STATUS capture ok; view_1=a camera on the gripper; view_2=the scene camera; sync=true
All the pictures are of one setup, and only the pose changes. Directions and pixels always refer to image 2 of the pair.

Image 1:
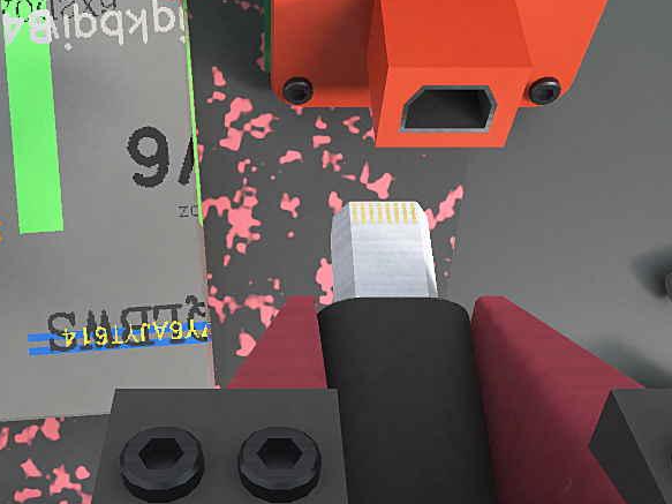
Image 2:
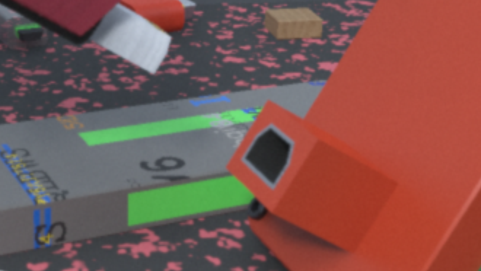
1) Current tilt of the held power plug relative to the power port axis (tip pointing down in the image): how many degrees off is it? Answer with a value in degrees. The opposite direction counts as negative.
0.0

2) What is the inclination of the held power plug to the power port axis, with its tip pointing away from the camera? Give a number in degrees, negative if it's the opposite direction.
0.0

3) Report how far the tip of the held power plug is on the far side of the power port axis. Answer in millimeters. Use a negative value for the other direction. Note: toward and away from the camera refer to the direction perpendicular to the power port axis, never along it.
14

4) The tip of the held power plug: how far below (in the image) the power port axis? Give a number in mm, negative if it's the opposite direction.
-8

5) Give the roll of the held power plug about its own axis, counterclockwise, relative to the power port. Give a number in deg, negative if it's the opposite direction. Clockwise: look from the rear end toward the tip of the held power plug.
0.0
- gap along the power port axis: 28 mm

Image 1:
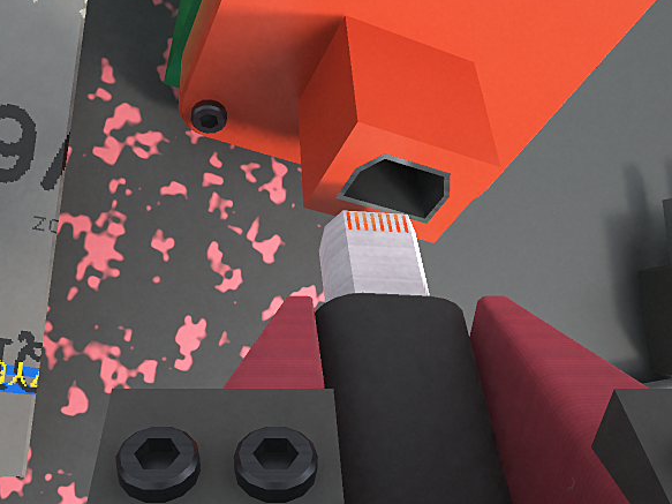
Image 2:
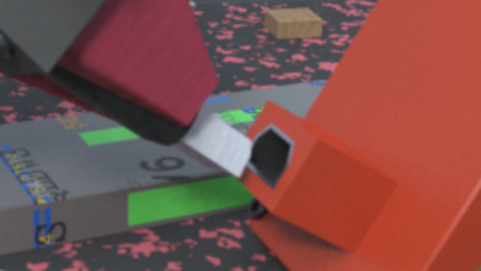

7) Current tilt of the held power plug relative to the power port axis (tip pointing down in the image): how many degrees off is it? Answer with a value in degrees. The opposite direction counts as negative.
5.0

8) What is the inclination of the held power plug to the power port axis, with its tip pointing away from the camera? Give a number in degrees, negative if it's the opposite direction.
0.3

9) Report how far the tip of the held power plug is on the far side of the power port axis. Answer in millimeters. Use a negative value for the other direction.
4

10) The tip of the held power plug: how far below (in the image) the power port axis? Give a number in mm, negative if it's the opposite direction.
4

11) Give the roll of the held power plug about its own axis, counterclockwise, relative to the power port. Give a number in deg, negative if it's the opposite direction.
15.0
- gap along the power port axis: 6 mm

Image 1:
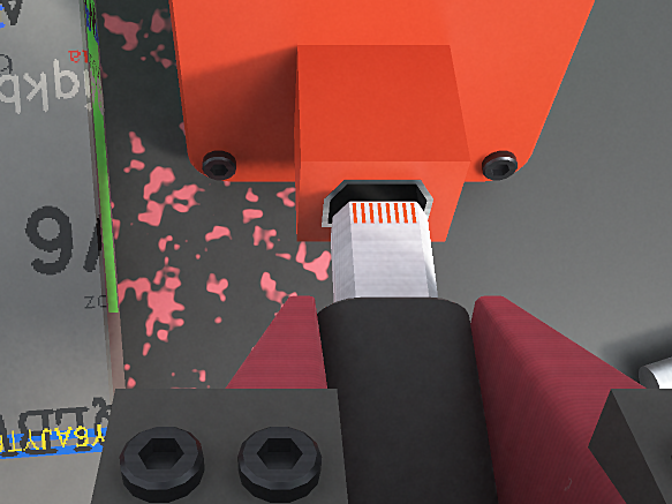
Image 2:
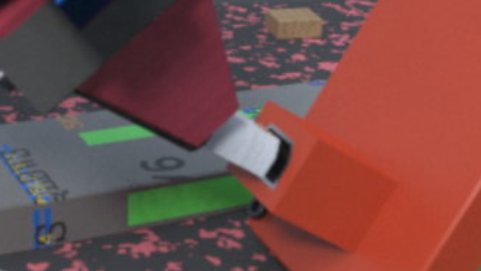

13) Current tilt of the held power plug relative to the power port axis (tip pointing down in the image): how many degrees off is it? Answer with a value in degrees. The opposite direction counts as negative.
0.0

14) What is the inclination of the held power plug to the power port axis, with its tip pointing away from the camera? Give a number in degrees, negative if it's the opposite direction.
0.0

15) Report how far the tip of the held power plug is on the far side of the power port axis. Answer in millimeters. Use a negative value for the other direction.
0

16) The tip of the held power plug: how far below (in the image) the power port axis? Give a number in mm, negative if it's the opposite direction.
0

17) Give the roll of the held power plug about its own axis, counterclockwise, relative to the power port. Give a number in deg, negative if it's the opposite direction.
0.0
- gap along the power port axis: 3 mm

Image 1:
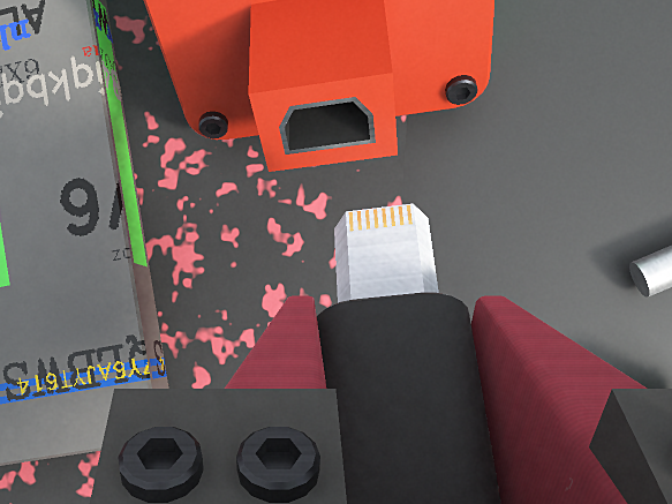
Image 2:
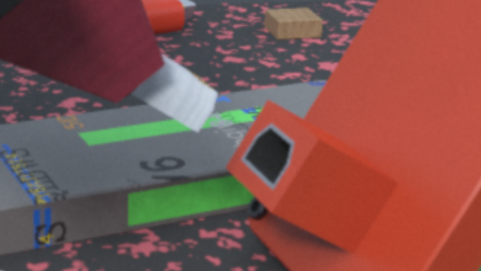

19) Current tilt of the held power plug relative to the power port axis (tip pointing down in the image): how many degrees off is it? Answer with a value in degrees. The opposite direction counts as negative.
2.2

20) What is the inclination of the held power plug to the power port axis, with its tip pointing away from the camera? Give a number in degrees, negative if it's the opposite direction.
0.3

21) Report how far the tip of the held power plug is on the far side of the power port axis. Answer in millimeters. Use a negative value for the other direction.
-8

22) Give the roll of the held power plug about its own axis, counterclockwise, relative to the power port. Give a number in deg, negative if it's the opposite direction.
-0.1
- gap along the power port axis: 25 mm
